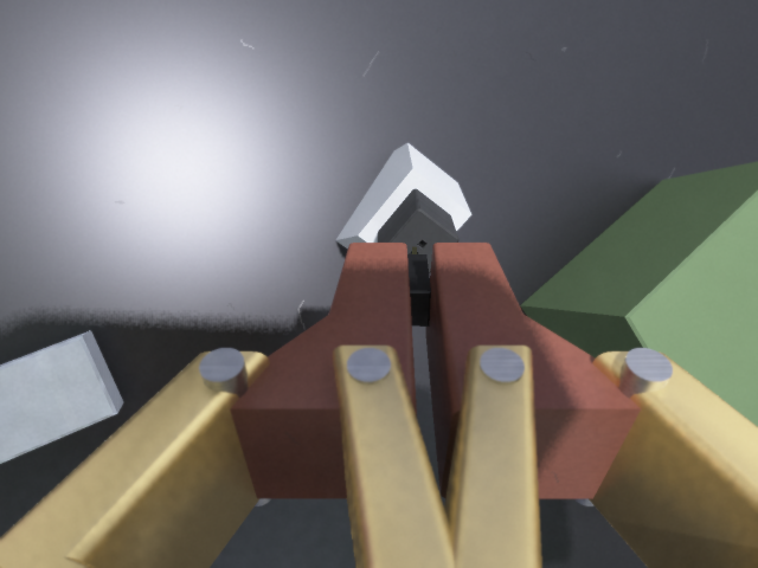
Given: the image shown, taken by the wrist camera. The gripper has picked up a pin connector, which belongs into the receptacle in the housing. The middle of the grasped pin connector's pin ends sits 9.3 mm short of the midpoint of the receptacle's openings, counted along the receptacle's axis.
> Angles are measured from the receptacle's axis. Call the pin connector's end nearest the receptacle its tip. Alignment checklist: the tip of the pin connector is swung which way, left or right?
right

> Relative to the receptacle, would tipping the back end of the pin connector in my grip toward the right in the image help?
Yes

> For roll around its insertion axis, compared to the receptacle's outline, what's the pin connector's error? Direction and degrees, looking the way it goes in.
Counterclockwise 38.0°

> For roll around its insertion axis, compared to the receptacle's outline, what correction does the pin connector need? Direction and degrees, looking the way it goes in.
Clockwise 38.0°

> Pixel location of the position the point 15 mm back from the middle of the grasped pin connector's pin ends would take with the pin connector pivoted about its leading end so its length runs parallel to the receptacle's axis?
(419,295)

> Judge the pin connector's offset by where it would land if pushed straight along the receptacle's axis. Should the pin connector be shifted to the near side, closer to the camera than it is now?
No

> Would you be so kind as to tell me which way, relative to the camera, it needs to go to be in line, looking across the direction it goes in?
Away from the camera

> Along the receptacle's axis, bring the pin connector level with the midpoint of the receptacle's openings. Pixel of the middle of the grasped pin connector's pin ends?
(411,235)

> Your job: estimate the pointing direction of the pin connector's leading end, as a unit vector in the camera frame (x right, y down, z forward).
[0.02, -0.48, 0.88]

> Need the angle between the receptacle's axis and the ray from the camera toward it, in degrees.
23.7°

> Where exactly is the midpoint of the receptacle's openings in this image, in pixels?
(418,249)

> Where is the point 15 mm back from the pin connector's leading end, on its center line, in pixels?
(417,298)

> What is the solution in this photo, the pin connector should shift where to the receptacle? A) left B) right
B

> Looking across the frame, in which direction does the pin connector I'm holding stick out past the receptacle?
To the left.

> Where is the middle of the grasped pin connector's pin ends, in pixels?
(414,255)

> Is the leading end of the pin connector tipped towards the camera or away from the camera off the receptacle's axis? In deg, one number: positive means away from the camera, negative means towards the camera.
-1.5

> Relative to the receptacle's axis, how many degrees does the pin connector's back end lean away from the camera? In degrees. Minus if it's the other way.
+1.5
